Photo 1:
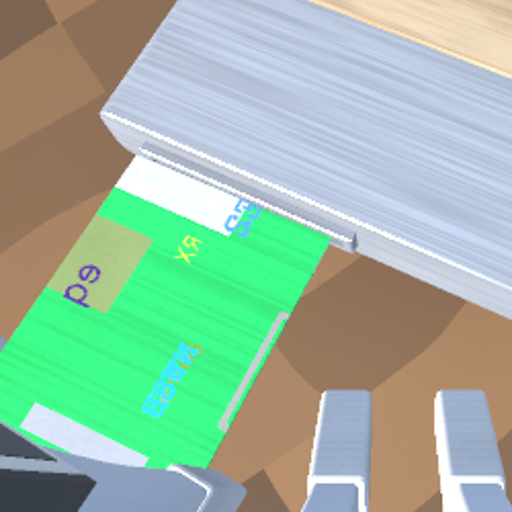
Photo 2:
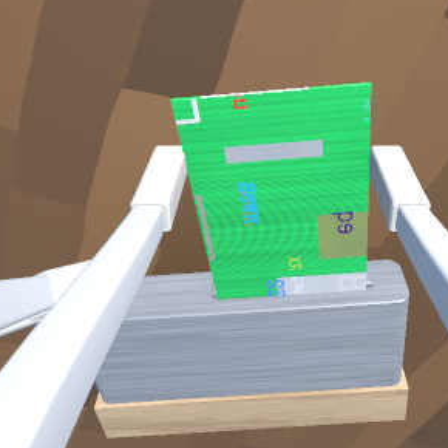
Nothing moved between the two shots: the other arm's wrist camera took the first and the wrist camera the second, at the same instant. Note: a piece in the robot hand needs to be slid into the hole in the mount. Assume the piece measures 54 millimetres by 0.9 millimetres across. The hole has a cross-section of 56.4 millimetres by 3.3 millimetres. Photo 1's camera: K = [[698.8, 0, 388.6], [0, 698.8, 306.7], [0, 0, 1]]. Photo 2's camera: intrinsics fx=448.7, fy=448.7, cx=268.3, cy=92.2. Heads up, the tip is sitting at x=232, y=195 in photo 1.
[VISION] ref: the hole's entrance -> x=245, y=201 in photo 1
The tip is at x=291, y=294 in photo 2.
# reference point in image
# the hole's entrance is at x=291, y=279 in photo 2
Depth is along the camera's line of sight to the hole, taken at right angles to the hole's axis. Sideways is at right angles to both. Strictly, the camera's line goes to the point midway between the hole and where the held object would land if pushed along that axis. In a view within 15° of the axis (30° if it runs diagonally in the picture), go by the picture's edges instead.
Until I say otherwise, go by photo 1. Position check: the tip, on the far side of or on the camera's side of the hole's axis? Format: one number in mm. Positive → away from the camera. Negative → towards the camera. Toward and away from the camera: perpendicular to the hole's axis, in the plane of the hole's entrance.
-8.3

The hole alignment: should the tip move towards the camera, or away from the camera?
away

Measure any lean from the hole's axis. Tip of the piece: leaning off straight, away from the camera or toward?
Away

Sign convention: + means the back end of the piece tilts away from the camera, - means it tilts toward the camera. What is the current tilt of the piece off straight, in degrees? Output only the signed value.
-3

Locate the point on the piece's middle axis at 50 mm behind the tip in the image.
x=121, y=376

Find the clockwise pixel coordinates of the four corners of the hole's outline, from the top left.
x=150, y=157, x=342, y=242, x=343, y=247, x=154, y=164

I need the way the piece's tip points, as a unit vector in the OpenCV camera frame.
[0.42, -0.85, 0.32]

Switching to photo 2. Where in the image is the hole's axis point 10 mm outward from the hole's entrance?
x=289, y=260

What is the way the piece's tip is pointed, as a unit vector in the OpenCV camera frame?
[0.09, 0.86, 0.50]

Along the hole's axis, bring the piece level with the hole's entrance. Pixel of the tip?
x=291, y=299

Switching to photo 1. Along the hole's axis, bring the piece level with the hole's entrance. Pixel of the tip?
x=238, y=185
